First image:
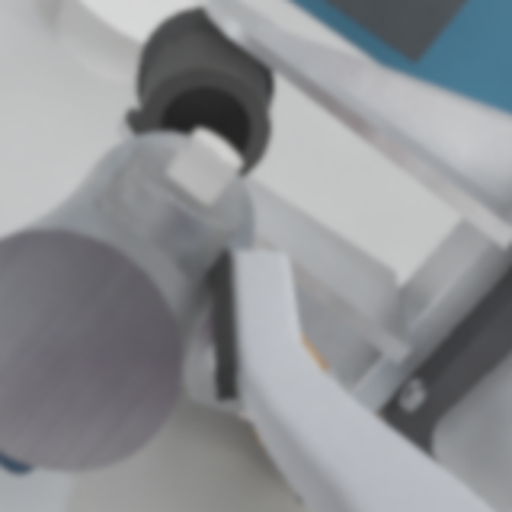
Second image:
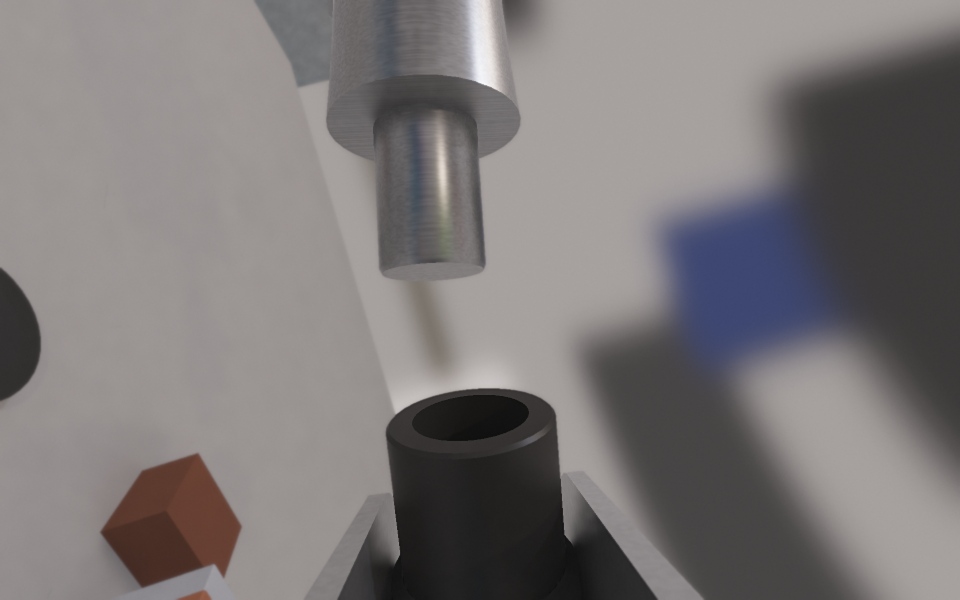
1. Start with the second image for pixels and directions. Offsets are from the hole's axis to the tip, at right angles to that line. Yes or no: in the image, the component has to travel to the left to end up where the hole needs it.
No

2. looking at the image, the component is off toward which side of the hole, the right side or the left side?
the left side

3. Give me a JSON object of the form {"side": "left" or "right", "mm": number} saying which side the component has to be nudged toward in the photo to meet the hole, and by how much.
{"side": "right", "mm": 2.5}

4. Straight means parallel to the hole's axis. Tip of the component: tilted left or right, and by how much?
Left by 2°

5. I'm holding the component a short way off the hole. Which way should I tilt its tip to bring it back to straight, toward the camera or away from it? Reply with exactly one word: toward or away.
away

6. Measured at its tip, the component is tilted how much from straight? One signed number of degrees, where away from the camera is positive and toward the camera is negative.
-15°
